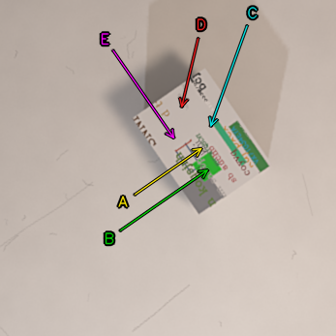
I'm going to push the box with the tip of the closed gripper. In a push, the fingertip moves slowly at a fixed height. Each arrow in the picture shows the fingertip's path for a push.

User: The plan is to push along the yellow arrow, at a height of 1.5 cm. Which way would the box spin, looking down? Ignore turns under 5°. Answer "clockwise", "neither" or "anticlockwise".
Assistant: neither
